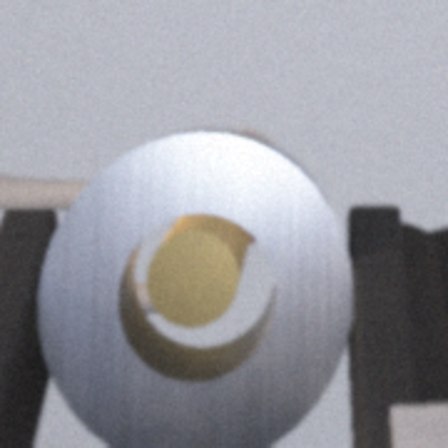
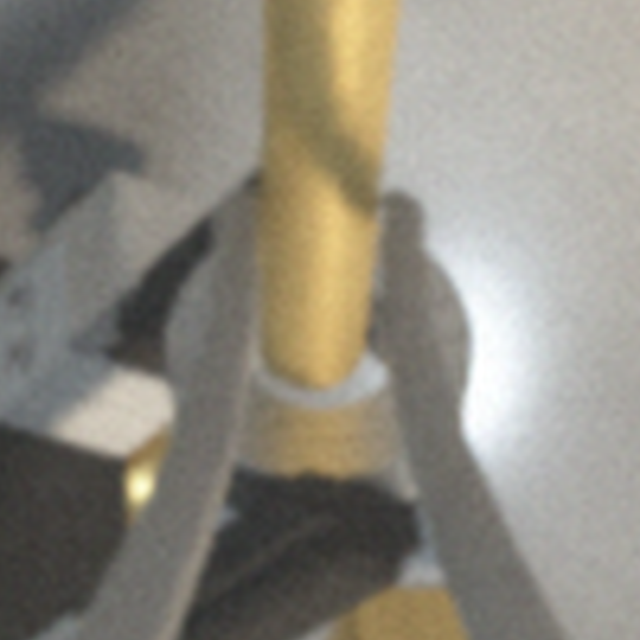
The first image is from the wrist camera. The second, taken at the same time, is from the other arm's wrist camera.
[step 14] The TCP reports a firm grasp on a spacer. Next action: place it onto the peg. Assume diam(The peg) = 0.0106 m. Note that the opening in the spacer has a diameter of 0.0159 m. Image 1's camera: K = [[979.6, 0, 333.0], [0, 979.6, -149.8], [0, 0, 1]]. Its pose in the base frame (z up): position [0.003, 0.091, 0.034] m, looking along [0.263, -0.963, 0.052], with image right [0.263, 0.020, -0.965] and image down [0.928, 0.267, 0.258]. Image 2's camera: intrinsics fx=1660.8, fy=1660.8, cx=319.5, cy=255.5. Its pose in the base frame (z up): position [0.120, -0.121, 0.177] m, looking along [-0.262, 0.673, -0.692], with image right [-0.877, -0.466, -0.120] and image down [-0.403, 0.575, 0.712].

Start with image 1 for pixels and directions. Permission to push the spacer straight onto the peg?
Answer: No. Swing the spacer's back end 2° left and 2° down in the image, pivoting on its leading end. Then slide it straight on.
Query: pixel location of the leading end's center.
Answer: [205, 271]
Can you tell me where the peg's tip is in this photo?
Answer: [192, 279]
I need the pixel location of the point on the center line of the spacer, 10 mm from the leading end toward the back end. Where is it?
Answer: [199, 290]
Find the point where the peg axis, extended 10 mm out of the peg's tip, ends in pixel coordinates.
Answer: [181, 302]
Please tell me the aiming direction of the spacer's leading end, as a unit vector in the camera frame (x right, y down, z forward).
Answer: [-0.06, 0.22, 0.97]
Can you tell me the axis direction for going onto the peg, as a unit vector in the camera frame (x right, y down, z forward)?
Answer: [-0.03, 0.18, 0.98]
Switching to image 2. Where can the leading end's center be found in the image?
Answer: [320, 340]
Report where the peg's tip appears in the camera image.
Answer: [311, 345]
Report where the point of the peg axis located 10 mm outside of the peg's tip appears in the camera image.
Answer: [308, 398]
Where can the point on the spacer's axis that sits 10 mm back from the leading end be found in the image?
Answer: [320, 389]
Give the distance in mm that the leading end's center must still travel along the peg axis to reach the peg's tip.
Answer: 1.6 mm
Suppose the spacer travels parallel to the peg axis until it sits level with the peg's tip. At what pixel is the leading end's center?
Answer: [321, 331]
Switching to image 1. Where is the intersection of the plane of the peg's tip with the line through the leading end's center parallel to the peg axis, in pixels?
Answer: [206, 267]
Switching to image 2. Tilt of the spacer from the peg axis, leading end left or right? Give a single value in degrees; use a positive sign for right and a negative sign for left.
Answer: -2
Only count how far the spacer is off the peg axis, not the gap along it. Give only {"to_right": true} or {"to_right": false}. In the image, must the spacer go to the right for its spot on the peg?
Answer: {"to_right": false}
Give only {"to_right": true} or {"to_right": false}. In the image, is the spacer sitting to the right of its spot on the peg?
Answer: {"to_right": true}
